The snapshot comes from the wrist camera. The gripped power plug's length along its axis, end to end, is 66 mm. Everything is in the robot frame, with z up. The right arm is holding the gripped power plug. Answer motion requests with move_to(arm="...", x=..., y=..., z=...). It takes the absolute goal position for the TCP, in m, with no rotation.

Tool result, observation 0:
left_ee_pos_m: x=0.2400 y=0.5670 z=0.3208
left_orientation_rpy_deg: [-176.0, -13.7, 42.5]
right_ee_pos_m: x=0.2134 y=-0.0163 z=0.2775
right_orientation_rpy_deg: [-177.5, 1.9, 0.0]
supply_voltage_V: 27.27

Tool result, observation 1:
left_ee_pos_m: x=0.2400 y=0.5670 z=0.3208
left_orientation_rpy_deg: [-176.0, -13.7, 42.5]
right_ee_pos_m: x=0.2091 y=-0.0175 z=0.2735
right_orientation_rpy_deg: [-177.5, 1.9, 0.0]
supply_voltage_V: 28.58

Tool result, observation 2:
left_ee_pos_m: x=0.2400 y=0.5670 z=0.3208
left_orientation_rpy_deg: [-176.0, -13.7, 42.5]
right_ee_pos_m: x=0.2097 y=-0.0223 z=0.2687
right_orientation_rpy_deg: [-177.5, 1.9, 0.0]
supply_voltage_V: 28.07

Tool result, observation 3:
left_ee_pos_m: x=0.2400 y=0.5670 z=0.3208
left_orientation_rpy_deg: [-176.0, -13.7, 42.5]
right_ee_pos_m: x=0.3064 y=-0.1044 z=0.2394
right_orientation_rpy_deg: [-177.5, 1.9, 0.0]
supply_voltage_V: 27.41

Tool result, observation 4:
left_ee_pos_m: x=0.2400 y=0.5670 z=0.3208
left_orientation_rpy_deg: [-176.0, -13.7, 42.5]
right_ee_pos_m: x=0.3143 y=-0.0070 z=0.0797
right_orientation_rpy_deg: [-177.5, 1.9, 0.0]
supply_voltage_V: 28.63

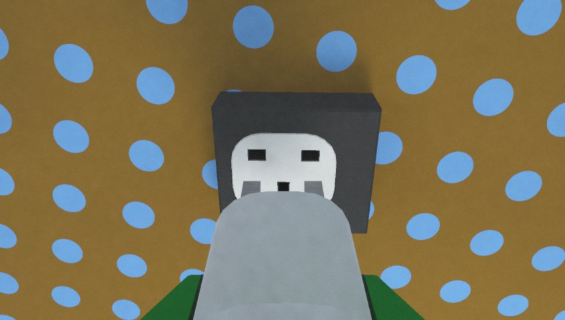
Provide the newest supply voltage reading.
28.63 V
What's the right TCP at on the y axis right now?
-0.0070
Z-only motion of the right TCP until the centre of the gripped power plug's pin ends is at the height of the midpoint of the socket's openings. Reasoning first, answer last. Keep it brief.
Now at x=0.3143 y=-0.0070 z=0.0797
Move by x=0.0000 y=0.0000 z=-0.0202
x: 0.3143 + 0.0000 = 0.3143
y: -0.0070 + 0.0000 = -0.0070
z: 0.0797 - 0.0202 = 0.0595
Answer: move_to(arm="right", x=0.3143, y=-0.0070, z=0.0595)
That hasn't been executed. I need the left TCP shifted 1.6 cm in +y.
move_to(arm="left", x=0.2400, y=0.5830, z=0.3208)
